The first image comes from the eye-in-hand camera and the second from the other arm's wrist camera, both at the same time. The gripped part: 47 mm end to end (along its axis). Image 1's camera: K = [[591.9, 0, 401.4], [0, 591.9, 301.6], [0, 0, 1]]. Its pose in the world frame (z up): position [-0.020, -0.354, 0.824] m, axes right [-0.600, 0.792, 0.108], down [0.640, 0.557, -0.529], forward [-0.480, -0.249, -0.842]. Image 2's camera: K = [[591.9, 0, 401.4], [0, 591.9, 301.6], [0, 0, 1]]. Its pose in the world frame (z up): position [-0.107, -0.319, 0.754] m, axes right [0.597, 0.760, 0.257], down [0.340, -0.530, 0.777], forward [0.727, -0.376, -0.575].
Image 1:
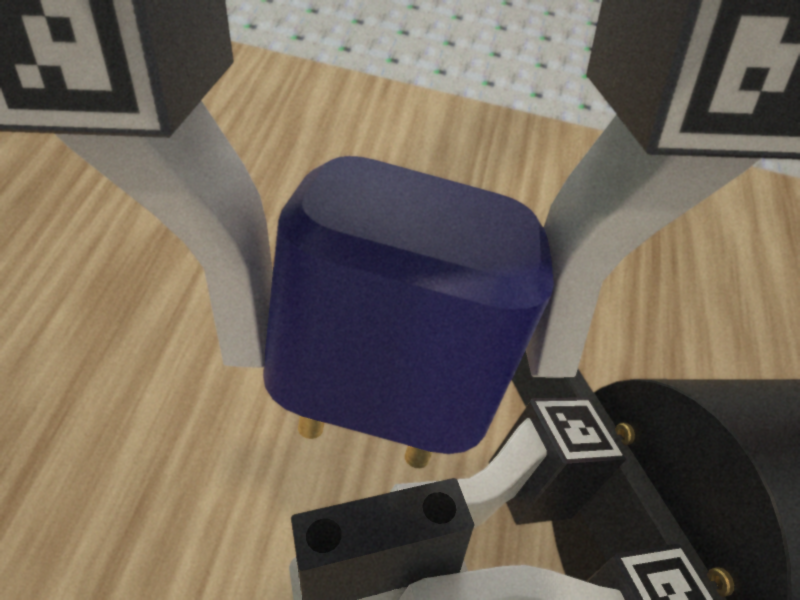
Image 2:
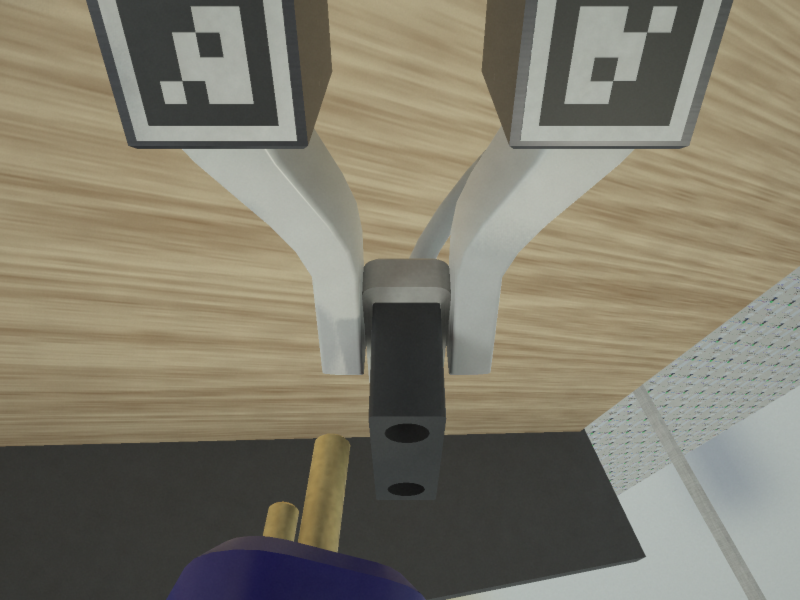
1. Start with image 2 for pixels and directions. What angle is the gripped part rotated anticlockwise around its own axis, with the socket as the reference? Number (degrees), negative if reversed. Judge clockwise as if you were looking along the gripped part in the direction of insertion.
-26

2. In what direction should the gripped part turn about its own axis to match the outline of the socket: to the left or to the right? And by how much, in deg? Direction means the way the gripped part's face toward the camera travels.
left, 26 deg

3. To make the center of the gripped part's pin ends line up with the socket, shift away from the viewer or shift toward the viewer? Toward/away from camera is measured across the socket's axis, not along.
toward

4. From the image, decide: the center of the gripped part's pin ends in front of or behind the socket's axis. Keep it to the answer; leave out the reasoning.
behind

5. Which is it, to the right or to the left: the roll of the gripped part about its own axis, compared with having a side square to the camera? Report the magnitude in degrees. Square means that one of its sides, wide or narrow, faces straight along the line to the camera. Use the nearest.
right, 15 deg

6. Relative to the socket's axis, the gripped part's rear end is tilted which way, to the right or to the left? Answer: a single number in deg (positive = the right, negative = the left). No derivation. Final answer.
-3

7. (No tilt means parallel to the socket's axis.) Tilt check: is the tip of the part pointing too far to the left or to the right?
right

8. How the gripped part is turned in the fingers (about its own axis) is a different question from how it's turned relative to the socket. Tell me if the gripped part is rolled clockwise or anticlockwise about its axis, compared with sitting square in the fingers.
clockwise

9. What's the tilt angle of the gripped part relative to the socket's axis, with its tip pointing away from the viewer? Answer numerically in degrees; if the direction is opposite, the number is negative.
+9

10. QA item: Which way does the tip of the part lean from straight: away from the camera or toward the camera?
The tip leans 9° away from the camera.
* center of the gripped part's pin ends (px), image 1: [363, 445]
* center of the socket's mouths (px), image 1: [383, 521]
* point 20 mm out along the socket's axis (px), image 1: [388, 451]
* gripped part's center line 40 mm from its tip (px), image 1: [414, 256]
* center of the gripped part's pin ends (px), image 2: [306, 476]
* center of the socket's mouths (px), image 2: [406, 464]
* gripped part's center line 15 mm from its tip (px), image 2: [286, 593]
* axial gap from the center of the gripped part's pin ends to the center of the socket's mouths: 1.7 mm
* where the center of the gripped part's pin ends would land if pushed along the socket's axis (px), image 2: [308, 464]
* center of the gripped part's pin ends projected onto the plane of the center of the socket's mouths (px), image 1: [363, 450]

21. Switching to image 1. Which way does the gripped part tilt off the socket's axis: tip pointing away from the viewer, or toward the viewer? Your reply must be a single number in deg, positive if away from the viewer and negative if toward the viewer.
-5

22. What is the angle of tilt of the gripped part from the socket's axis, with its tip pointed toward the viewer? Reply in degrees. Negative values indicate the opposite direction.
+5
